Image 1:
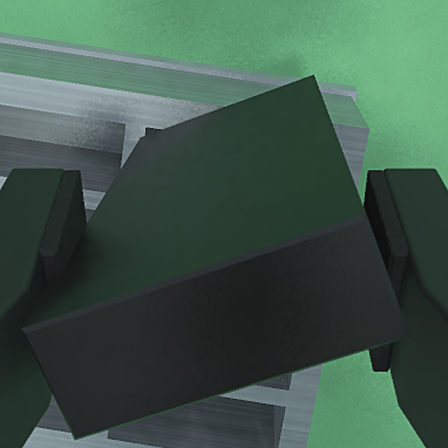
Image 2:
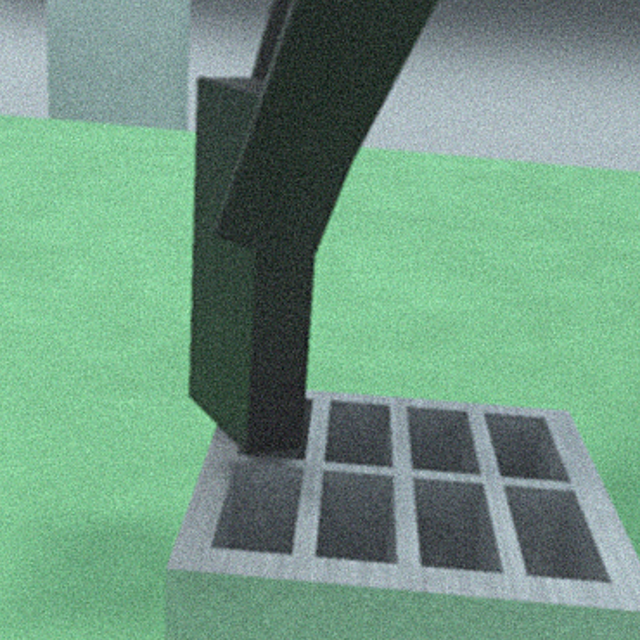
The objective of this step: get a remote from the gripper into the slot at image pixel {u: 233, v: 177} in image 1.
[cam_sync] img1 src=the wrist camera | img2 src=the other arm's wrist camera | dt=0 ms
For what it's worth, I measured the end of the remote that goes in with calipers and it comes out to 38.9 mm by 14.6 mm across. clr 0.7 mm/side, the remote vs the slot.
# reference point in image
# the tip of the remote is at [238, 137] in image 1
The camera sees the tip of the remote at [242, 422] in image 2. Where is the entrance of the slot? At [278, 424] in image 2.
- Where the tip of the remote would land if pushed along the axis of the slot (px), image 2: [242, 422]
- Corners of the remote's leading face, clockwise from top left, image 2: [190, 398], [238, 393], [299, 448], [247, 455]
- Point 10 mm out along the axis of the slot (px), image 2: [280, 387]
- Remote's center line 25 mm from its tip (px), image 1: [233, 173]
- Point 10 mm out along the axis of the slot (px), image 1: [231, 192]
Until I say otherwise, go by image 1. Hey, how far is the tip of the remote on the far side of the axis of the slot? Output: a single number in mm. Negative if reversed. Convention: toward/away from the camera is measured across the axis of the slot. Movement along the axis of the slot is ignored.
-9
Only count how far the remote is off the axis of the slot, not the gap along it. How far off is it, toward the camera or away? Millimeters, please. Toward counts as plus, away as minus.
+9 mm
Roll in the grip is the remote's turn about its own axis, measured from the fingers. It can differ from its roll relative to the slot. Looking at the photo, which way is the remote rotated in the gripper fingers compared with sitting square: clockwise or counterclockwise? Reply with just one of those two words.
counterclockwise
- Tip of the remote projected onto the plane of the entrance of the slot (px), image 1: [238, 137]
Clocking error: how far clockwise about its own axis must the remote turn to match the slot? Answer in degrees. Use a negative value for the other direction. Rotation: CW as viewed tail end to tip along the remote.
29
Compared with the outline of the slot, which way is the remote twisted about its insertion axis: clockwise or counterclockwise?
It's twisted counterclockwise.
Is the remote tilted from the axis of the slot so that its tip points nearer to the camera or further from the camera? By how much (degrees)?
0°
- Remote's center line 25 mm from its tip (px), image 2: [247, 327]
